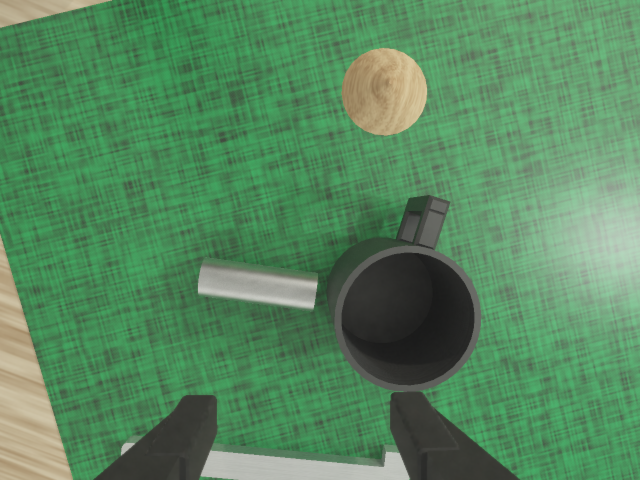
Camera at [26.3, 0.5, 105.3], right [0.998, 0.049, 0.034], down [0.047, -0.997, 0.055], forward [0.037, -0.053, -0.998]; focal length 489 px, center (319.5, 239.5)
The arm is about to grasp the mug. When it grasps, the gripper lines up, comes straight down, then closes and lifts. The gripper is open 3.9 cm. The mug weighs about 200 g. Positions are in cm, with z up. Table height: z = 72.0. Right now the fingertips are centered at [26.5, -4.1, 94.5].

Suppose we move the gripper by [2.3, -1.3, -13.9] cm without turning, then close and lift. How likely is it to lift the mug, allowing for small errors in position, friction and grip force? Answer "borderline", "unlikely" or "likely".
borderline

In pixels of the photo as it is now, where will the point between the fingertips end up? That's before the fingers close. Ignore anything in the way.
[347, 328]
